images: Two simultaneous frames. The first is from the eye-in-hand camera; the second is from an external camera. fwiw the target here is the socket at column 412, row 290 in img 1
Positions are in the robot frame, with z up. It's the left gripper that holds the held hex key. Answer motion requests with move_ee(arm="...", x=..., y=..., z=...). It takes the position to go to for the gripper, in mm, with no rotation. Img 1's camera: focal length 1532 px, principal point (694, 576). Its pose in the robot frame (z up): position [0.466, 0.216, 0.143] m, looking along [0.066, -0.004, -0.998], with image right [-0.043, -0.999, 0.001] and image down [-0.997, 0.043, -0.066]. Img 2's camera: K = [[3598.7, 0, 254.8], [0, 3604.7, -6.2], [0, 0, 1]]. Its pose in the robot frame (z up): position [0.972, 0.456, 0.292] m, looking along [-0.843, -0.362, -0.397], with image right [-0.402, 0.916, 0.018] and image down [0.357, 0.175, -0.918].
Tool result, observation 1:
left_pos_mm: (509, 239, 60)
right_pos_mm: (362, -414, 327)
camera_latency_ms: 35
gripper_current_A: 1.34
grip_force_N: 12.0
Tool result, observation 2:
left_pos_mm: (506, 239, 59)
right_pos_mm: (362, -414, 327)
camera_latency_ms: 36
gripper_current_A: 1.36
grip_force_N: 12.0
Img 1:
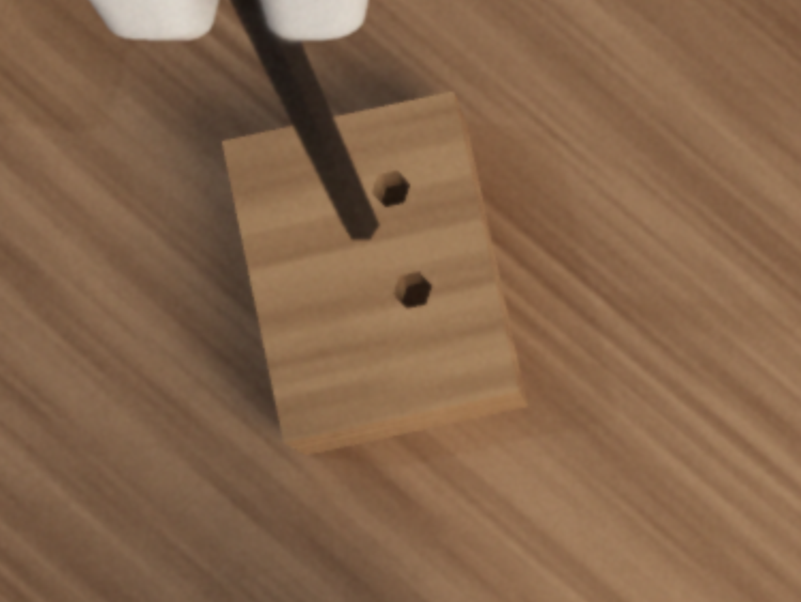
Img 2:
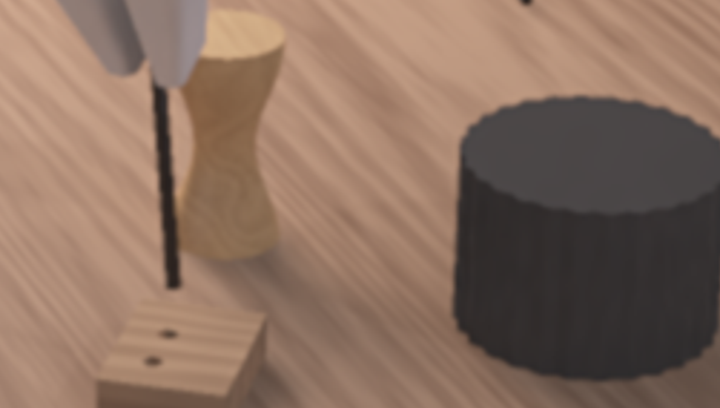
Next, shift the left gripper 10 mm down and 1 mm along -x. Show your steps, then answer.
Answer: Now at (506, 239, 59)
Move by (-1, 0, -10)
x: 506 - 1 = 505
y: 239 + 0 = 239
z: 59 - 10 = 49
Final answer: move_ee(arm="left", x=505, y=239, z=49)
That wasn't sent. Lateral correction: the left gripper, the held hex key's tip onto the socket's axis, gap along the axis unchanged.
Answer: move_ee(arm="left", x=503, y=237, z=59)
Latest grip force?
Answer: 12.0 N
